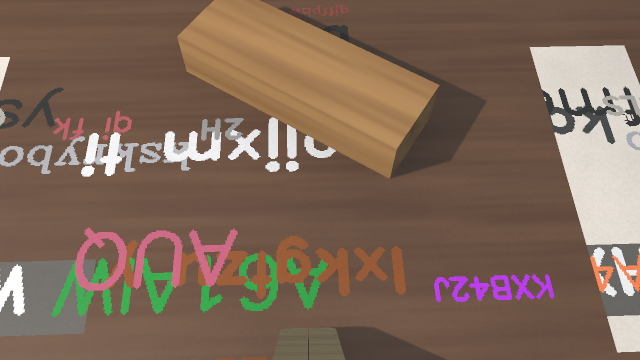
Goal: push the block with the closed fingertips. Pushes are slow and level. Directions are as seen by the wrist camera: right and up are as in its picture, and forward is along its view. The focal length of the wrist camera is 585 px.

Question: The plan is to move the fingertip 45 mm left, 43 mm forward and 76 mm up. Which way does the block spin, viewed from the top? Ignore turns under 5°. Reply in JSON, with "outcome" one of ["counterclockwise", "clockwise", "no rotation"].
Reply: {"outcome": "no rotation"}
